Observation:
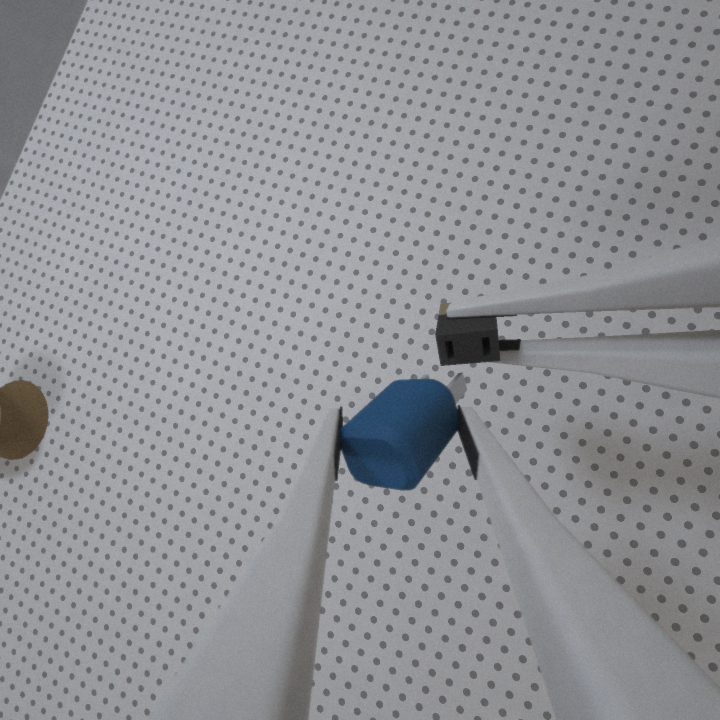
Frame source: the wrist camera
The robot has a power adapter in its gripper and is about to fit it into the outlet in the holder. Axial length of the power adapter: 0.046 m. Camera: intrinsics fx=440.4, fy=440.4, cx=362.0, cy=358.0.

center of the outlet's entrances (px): (467, 348)
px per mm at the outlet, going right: 2.9
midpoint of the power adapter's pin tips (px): (445, 381)
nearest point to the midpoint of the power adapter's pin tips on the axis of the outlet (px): (466, 371)
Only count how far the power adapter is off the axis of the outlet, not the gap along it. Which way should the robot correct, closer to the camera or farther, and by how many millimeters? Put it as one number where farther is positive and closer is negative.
-4.6 mm
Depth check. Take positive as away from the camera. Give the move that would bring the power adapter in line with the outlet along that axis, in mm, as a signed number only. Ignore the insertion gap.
-4.6
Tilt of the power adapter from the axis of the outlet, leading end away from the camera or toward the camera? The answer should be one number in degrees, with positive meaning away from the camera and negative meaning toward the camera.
3
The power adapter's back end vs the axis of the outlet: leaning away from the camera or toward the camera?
toward
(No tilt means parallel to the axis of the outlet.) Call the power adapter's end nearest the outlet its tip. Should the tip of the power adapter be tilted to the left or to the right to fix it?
The tip should be tilted to the left.
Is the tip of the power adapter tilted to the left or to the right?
The tip is tilted to the right.
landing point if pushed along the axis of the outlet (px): (448, 357)
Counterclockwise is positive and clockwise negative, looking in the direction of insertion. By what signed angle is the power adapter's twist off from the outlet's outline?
+9°
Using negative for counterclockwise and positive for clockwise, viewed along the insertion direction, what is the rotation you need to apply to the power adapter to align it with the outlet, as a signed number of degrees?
+9°
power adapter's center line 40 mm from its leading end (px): (384, 448)
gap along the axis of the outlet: 15.5 mm
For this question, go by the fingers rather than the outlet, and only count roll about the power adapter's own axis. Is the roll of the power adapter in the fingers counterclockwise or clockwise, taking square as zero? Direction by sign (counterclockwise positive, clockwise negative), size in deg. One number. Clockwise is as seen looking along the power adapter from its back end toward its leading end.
20
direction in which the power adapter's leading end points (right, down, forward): [0.55, -0.41, 0.73]
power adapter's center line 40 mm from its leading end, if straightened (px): (436, 467)
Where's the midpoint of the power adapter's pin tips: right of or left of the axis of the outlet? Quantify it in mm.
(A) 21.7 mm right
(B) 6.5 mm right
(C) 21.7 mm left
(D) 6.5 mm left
D
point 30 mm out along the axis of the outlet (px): (465, 397)
